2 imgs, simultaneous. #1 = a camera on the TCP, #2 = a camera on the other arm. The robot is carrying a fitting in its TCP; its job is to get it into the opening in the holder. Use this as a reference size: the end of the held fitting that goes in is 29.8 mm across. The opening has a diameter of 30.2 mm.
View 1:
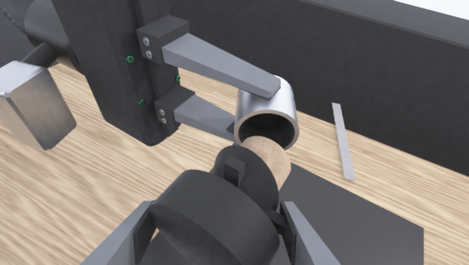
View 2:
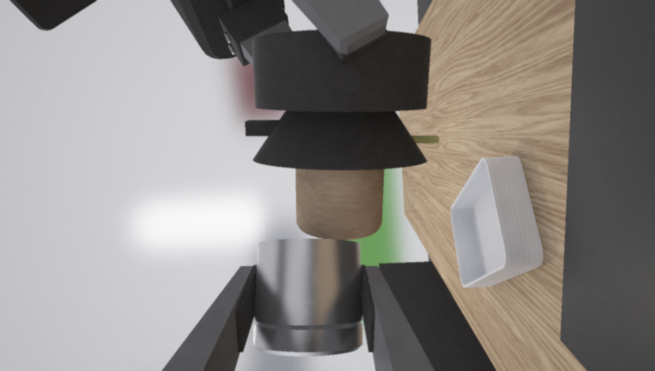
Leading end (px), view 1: (266, 156)
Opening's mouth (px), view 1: (266, 134)
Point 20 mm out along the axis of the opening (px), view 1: (267, 163)
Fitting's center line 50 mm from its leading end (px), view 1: (212, 231)
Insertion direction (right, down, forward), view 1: [0.06, -0.71, 0.70]
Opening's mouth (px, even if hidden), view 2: (309, 244)
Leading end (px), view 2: (338, 224)
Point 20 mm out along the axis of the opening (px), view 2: (310, 187)
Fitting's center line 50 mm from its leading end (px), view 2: (340, 75)
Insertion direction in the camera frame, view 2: [0.00, 0.97, -0.26]
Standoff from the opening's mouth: 7.1 mm
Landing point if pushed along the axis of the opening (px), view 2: (339, 244)
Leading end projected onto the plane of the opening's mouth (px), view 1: (266, 146)
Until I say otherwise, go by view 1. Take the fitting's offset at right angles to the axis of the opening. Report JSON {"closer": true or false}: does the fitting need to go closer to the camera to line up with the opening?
{"closer": true}
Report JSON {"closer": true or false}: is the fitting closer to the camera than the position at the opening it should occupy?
{"closer": false}
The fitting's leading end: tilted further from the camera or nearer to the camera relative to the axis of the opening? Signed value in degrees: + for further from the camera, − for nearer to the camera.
4
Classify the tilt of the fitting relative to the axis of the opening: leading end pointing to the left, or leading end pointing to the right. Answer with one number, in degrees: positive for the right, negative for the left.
29
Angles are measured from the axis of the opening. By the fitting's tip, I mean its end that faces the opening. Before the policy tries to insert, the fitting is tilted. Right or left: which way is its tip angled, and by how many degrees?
Right, 29 degrees
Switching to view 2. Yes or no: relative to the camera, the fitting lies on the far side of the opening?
Yes
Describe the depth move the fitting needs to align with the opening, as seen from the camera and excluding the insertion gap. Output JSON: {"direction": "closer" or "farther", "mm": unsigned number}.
{"direction": "closer", "mm": 1.0}
